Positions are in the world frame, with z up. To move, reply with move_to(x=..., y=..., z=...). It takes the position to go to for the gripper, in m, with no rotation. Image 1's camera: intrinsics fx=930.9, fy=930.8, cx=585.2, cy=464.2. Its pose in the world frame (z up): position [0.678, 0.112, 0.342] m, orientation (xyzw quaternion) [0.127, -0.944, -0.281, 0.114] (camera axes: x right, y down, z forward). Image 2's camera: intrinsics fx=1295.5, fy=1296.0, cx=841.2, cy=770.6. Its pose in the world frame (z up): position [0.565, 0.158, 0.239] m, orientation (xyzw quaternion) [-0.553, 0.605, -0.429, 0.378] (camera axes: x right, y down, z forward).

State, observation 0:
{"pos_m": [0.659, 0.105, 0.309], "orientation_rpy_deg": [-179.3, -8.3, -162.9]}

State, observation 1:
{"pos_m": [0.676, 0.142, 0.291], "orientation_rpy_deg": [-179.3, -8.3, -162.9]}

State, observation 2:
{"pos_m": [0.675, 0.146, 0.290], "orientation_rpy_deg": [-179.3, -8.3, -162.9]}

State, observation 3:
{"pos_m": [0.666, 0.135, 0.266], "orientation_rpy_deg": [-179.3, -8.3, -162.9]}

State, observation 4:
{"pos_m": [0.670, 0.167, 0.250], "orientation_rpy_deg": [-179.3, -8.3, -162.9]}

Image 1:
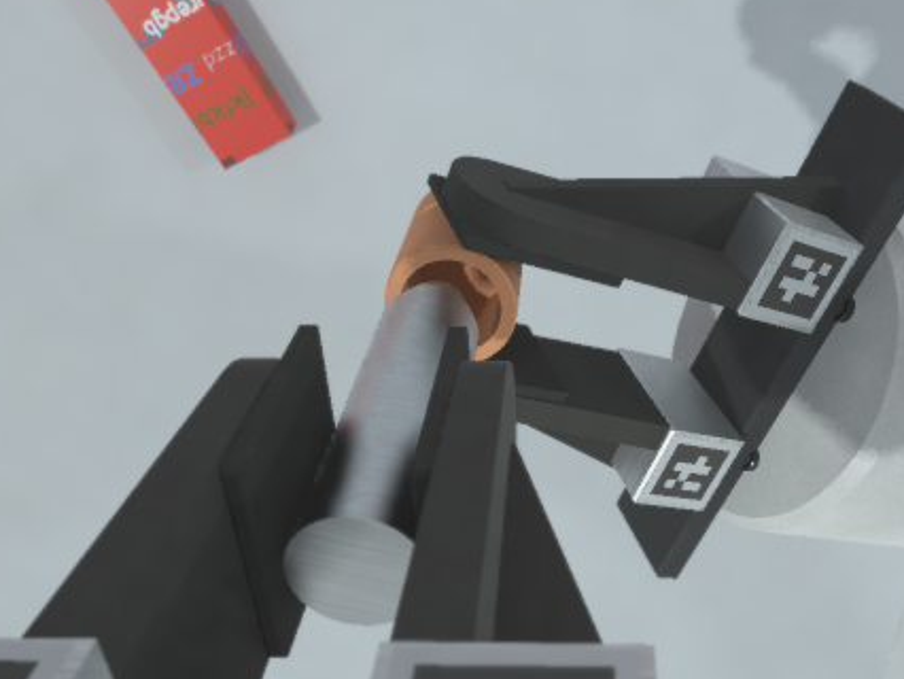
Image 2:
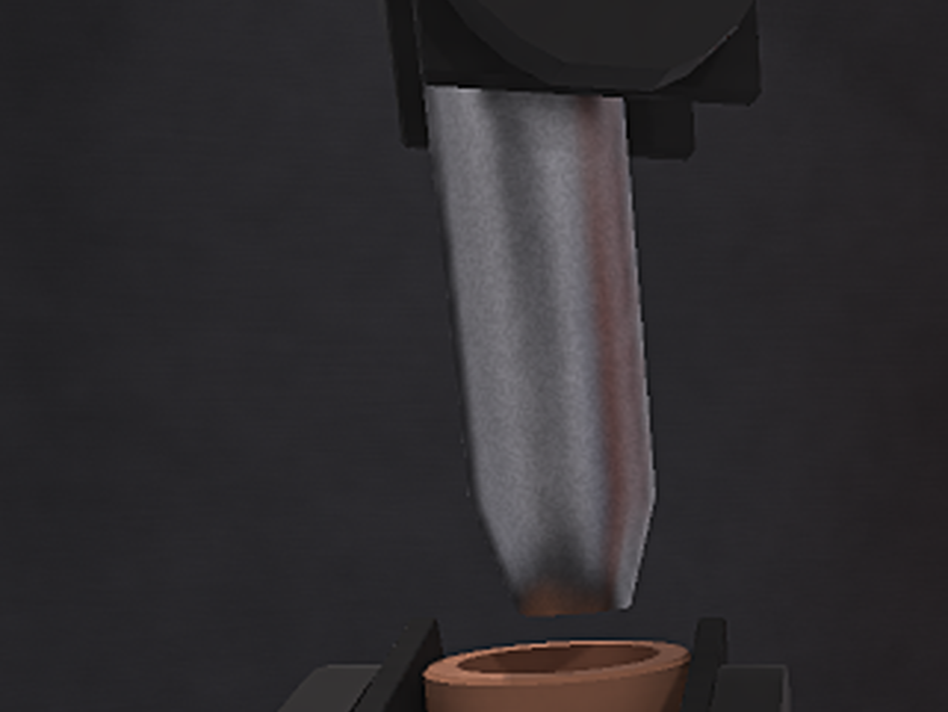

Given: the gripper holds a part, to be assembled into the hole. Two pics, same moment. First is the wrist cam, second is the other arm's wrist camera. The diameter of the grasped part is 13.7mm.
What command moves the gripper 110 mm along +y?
move_to(x=0.670, y=0.277, z=0.250)
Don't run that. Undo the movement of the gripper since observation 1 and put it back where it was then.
move_to(x=0.676, y=0.142, z=0.291)
